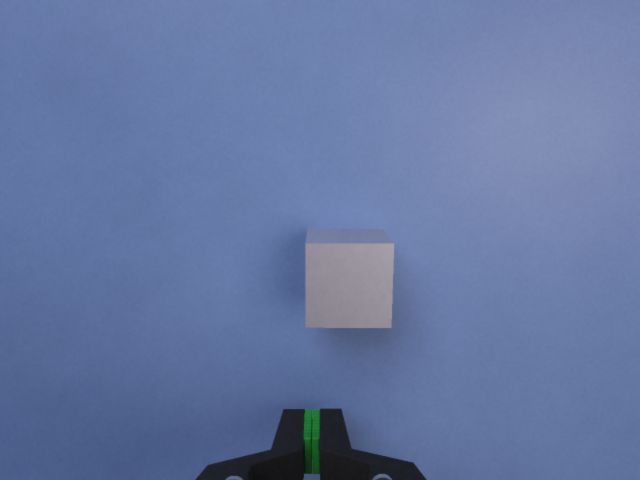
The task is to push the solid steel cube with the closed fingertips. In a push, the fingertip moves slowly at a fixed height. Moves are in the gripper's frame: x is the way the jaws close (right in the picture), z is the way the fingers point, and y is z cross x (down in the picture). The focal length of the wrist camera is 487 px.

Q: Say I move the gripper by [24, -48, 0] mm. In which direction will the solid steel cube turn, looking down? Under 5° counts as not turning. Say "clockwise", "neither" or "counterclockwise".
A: counterclockwise

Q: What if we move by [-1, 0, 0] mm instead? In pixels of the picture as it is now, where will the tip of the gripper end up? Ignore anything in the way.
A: [310, 425]

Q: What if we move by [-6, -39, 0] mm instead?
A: [292, 315]

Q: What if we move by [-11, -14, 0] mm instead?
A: [279, 387]

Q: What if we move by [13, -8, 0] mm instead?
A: [352, 402]

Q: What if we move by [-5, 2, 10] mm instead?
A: [299, 415]
